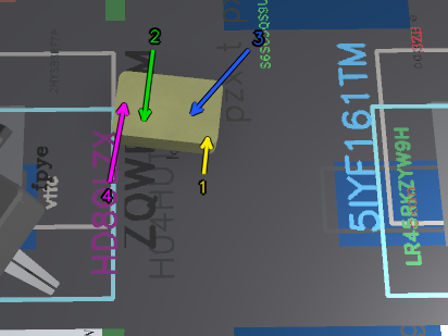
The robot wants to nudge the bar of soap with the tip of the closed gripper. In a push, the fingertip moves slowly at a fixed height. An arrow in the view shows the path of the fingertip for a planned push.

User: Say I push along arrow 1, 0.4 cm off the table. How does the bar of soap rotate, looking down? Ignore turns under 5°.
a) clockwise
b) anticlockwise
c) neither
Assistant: b
